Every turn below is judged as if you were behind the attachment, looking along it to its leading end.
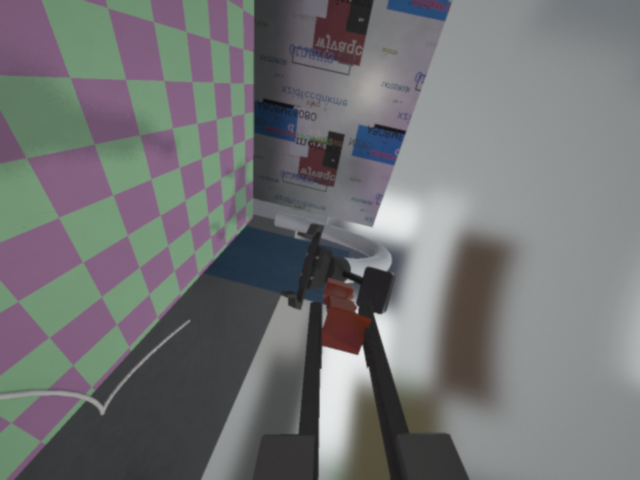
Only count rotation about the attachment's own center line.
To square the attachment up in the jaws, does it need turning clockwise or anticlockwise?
anticlockwise
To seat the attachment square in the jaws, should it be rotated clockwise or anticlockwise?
anticlockwise
